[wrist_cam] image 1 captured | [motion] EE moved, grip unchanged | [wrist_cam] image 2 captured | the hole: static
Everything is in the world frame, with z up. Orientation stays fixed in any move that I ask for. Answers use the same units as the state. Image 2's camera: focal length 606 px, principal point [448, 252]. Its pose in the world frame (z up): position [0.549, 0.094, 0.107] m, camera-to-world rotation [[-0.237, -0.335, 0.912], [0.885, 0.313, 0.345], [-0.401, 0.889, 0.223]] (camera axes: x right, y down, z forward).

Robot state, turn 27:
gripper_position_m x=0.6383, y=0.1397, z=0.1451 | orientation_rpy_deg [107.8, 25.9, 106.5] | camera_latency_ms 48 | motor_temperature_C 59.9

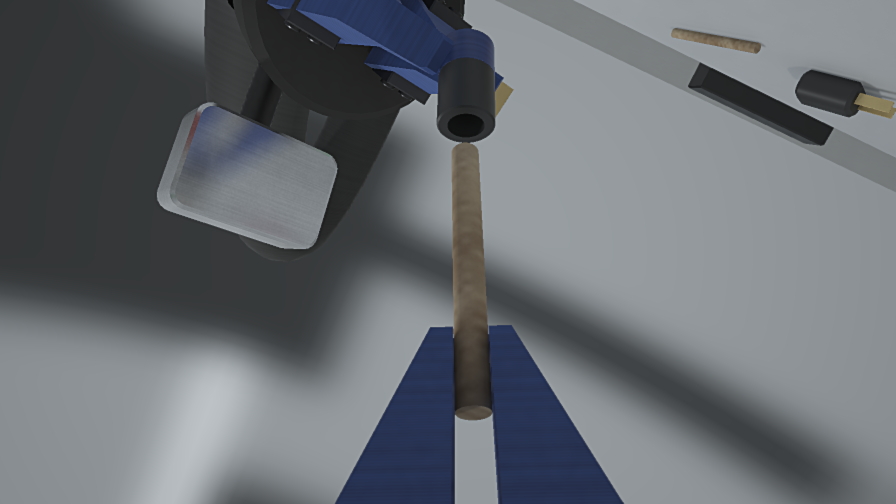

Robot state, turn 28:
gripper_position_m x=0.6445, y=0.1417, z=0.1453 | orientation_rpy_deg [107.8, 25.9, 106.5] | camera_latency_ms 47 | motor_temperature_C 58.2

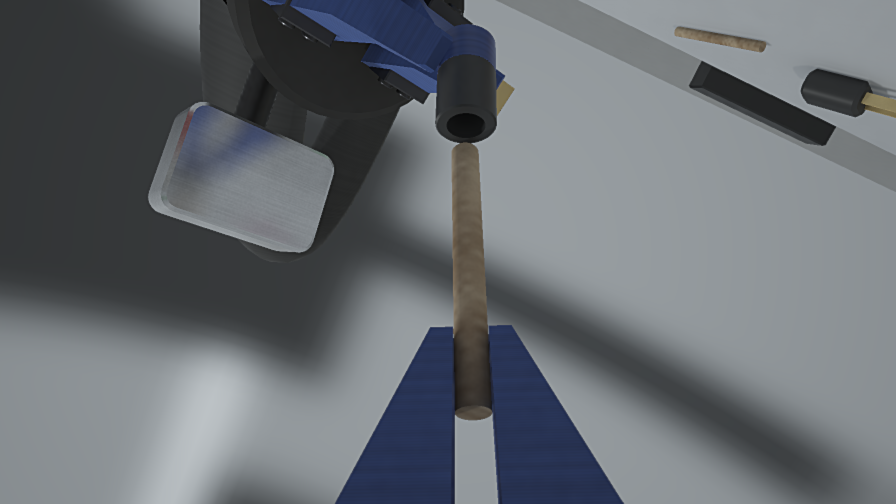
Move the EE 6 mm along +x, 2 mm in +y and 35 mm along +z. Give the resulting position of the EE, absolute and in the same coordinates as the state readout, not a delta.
x=0.6505, y=0.1437, z=0.1803

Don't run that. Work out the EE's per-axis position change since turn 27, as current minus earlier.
x=0.0062, y=0.0020, z=0.0002

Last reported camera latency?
47 ms
